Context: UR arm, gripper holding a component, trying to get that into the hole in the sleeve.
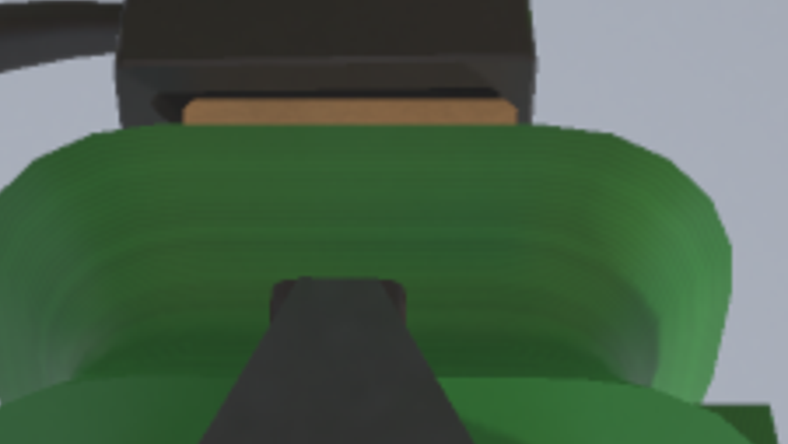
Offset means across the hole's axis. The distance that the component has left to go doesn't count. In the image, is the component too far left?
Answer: No

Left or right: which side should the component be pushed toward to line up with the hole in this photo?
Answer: left

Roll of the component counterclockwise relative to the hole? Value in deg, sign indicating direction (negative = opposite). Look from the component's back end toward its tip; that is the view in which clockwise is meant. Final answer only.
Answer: -1
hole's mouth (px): (325, 122)
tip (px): (349, 121)
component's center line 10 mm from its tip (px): (349, 198)
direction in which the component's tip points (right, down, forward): [0.02, -0.76, 0.65]

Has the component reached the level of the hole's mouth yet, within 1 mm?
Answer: yes
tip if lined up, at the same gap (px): (325, 123)
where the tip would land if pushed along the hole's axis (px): (349, 120)
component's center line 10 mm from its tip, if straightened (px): (349, 198)
